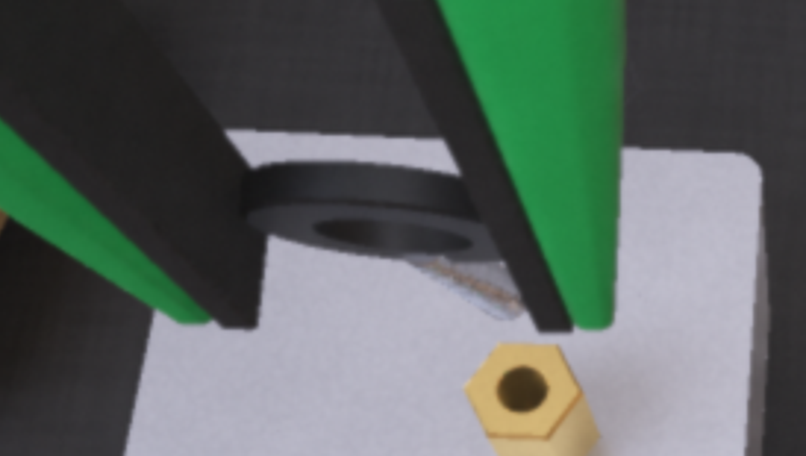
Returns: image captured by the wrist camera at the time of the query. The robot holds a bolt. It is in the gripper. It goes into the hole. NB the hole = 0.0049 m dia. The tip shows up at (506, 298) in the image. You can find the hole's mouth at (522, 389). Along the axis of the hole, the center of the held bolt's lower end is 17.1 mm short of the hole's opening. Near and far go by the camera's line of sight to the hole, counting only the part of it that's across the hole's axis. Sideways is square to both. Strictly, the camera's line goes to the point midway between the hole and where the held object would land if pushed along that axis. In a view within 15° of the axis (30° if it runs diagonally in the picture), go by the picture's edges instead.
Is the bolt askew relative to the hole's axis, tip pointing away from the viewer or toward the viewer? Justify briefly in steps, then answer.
Tip at (506, 298)
30 mm back along its center line: (397, 219)
If it were straight, that would be at (404, 71)
The difference has a component of 118.4 px toward the viewer
At about 13.71 px/mm, that's 118.4 / 13.71 = 8.6 mm
Its back end leans asin(8.6 / 30) = 17° that way, so its tip points away from the viewer
So: away
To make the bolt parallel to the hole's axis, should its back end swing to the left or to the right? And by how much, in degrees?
8° right
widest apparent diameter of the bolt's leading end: 46 px
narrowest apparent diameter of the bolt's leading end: 45 px
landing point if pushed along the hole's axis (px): (544, 382)
